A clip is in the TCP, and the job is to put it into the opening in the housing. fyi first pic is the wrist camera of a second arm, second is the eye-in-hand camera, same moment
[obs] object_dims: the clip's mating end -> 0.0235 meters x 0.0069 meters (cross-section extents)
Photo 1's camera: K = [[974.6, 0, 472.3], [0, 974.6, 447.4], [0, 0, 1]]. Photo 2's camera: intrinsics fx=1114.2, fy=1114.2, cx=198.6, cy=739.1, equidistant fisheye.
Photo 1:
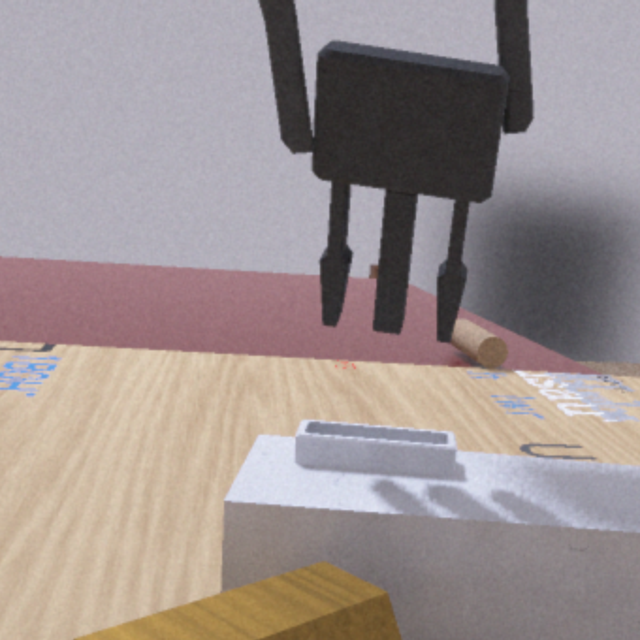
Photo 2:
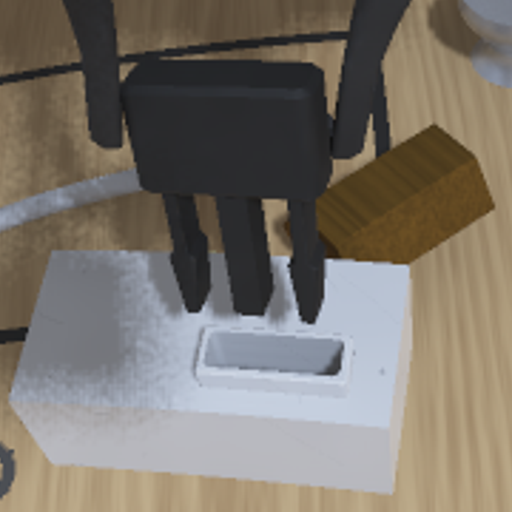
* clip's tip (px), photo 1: [388, 325]
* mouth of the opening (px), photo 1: [377, 433]
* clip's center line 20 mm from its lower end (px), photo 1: [400, 209]
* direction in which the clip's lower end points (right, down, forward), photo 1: [-0.14, 0.84, 0.52]
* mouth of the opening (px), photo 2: [273, 352]
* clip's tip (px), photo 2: [255, 303]
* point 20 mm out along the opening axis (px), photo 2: [257, 287]
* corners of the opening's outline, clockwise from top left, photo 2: [209, 330], [345, 340], [339, 376], [202, 366]
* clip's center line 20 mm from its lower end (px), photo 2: [239, 203]
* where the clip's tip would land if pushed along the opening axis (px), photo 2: [269, 362]
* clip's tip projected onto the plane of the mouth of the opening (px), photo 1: [380, 430]
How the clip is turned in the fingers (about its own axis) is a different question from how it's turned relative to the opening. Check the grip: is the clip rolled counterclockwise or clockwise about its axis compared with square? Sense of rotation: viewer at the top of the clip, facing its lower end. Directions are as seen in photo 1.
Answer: clockwise
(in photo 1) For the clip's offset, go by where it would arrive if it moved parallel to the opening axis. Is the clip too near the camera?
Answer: No
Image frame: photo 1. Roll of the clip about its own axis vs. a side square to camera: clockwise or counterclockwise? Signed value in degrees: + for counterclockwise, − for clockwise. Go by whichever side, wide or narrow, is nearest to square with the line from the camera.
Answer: -3.9
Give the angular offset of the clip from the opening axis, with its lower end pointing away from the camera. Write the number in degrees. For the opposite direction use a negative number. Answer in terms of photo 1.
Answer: 15.3
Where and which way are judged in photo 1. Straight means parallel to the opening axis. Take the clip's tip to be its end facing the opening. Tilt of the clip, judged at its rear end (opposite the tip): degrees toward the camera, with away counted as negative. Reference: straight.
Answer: 15.3°
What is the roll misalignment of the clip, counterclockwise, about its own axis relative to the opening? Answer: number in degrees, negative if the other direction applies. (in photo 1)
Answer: -4.0
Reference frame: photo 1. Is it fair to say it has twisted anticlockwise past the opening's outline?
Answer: No
